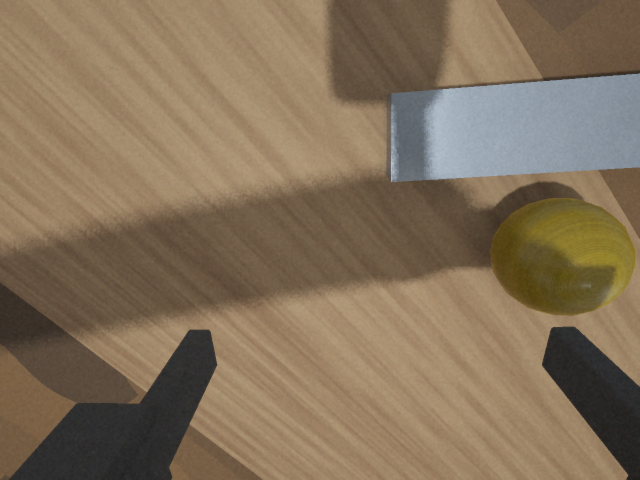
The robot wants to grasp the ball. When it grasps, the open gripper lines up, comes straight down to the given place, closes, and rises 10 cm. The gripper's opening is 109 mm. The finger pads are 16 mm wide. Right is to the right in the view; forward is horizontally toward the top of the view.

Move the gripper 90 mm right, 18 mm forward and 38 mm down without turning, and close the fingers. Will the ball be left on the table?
No

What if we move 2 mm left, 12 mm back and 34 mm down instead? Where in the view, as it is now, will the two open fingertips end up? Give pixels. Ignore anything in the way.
(239, 318) and (487, 316)

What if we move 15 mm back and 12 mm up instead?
(207, 407) and (554, 410)

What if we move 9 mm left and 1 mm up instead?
(188, 347) and (517, 346)

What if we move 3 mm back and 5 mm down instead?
(220, 345) and (534, 344)

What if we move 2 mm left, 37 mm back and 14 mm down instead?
(232, 395) and (497, 397)

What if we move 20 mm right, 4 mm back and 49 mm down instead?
(291, 286) and (525, 283)

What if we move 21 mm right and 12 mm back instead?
(278, 376) and (602, 376)

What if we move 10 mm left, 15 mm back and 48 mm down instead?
(232, 305) and (457, 303)
